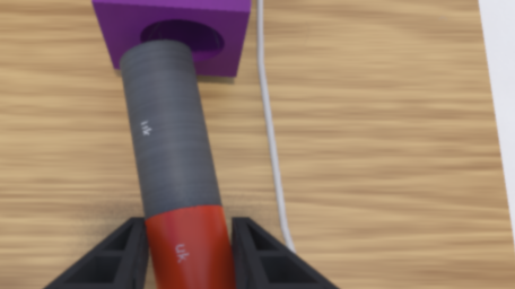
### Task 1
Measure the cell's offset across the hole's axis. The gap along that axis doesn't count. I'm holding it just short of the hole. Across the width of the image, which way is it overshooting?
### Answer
To the left.
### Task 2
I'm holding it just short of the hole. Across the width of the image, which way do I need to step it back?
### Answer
To the right.
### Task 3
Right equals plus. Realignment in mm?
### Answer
7.1 mm
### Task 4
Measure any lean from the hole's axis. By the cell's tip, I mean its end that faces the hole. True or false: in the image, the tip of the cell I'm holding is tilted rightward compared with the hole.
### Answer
False
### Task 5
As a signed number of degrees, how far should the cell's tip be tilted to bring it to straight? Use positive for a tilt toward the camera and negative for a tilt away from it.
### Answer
+2°
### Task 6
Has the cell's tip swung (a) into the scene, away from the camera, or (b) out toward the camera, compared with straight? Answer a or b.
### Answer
a
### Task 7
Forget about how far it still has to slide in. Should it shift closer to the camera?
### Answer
Yes
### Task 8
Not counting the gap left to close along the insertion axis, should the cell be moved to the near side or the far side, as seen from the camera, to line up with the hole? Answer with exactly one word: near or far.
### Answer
near
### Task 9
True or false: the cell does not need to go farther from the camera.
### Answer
True
